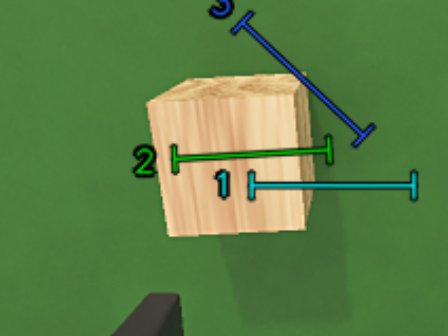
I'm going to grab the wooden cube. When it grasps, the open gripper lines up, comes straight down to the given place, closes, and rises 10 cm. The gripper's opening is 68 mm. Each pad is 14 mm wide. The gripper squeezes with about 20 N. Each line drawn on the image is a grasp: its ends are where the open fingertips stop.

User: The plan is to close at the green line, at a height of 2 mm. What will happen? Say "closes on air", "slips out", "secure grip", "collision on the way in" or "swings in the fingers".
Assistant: secure grip
